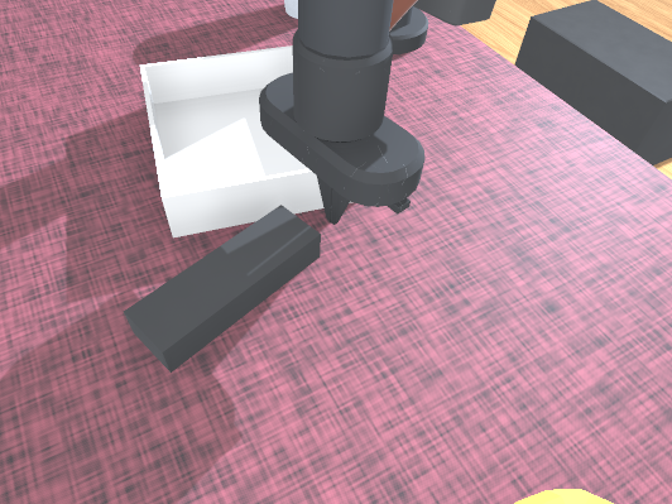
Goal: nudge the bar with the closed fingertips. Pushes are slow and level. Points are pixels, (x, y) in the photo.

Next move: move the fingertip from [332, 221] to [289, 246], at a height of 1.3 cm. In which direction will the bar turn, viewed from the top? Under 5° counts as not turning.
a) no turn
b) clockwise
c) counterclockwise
a

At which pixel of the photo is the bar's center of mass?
[230, 281]

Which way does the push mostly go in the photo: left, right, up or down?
left
